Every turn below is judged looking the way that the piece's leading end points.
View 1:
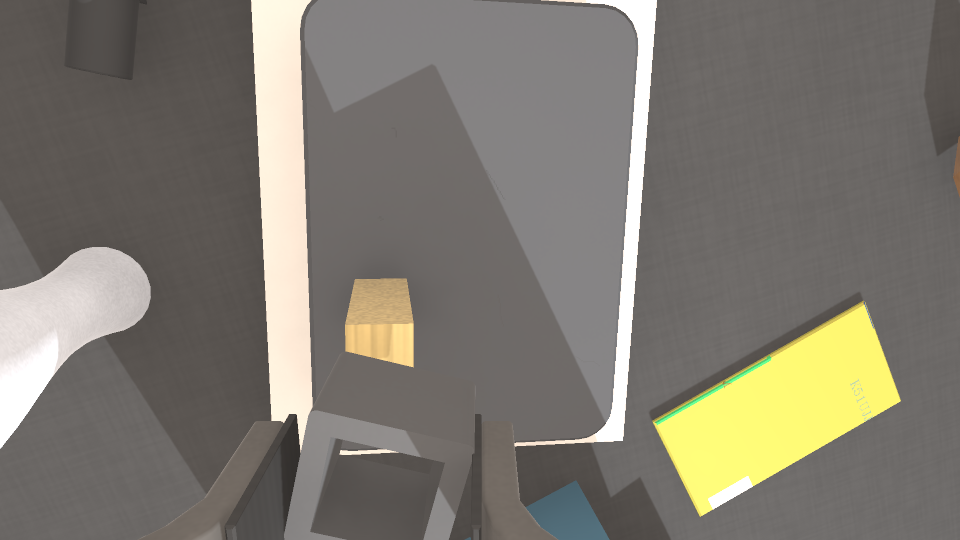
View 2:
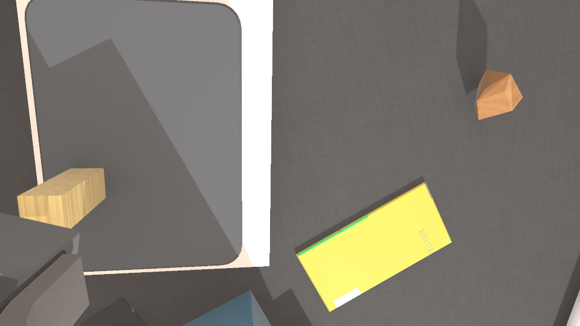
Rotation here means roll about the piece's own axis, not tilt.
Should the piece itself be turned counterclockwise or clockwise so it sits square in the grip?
counterclockwise
